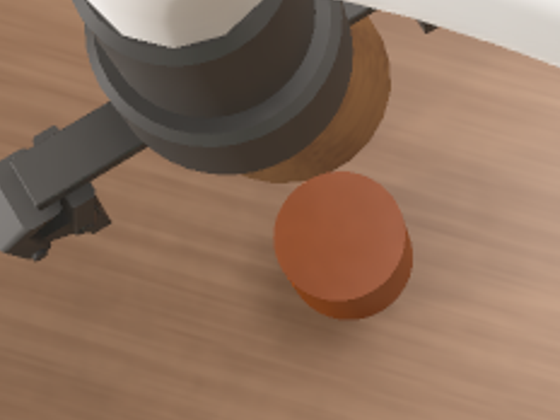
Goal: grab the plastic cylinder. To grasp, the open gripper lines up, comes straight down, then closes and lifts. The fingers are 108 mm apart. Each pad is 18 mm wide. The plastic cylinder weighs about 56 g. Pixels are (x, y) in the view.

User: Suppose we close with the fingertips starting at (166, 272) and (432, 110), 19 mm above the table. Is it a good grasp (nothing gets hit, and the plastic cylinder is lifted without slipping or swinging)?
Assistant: No
